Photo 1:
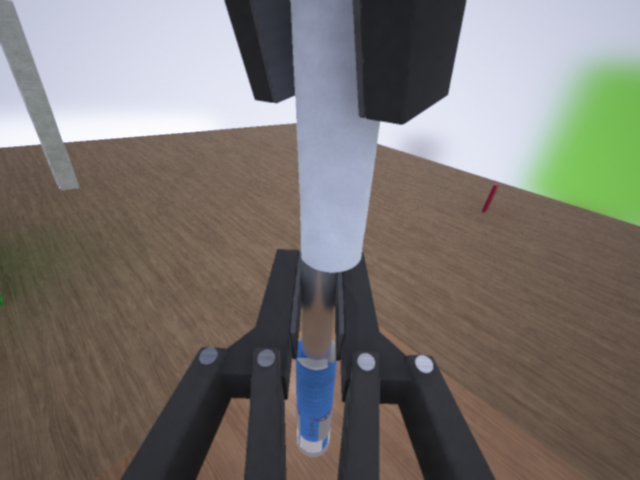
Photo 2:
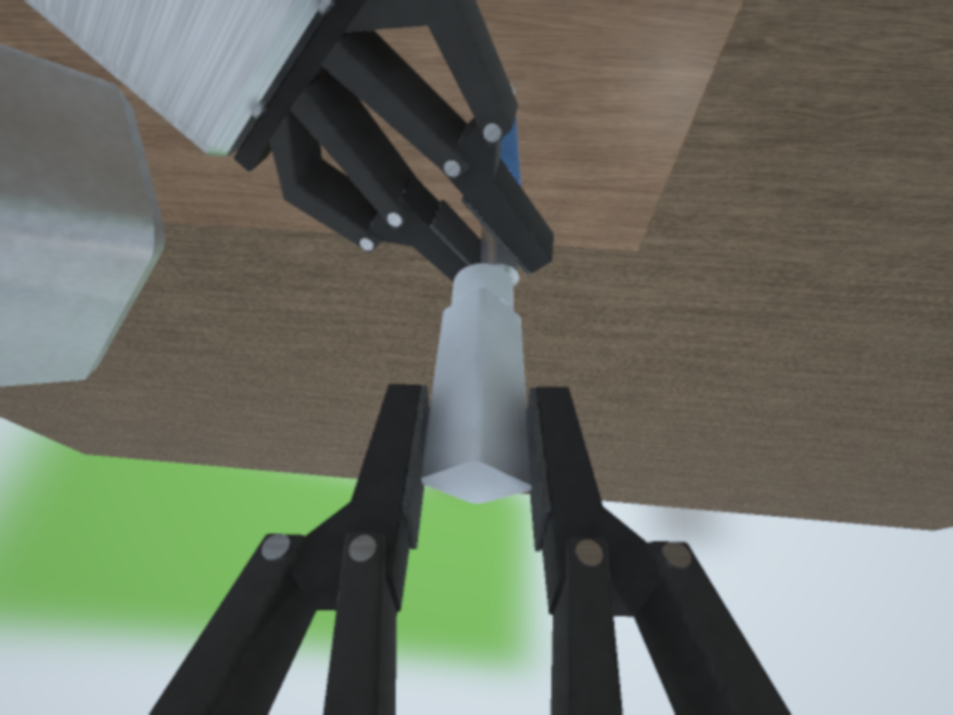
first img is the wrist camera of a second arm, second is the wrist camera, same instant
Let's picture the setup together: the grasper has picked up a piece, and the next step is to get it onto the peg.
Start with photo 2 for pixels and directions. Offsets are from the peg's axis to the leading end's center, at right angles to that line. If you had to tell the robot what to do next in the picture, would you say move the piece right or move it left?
I'd say move it right.
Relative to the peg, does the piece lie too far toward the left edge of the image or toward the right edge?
It lies too far toward the left edge.
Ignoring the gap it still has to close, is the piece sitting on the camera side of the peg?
Yes
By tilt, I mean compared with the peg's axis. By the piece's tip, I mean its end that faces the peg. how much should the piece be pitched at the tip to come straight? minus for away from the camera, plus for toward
+2°
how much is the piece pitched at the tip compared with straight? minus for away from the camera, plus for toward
-2°
